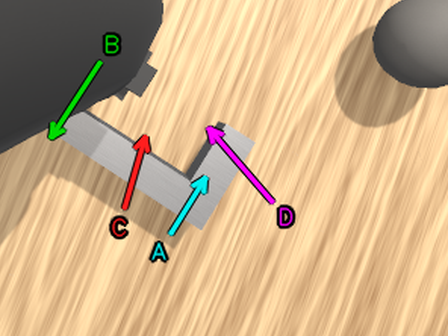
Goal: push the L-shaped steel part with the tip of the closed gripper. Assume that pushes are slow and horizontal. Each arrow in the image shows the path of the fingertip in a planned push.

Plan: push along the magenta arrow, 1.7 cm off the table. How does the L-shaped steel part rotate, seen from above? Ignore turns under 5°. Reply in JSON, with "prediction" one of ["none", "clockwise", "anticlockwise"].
{"prediction": "anticlockwise"}
